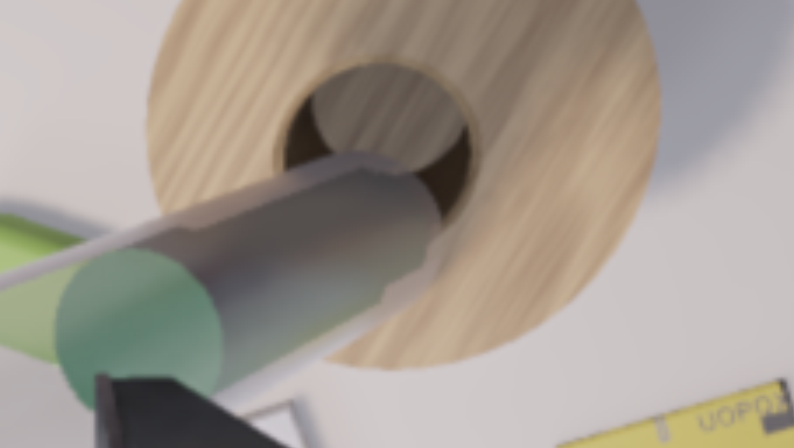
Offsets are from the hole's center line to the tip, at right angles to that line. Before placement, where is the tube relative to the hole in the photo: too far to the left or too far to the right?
It's too far to the left.
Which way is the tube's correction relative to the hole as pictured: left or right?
Right
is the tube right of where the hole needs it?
no
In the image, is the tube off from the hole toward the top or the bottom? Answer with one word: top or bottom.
bottom
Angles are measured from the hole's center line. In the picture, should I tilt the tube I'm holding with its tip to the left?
Yes
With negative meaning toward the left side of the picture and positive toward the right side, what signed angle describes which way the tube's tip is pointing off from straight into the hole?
+16°
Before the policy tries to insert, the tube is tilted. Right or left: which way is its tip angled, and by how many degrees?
Right, 16 degrees
